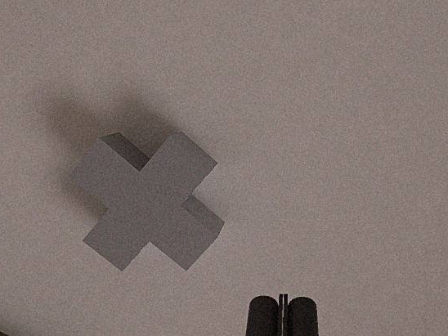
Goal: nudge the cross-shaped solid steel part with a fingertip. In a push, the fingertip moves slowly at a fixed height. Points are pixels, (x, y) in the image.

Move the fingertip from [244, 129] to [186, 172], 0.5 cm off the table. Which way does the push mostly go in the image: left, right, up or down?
left

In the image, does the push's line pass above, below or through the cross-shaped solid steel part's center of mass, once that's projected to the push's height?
Through it

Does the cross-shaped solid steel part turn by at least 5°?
No
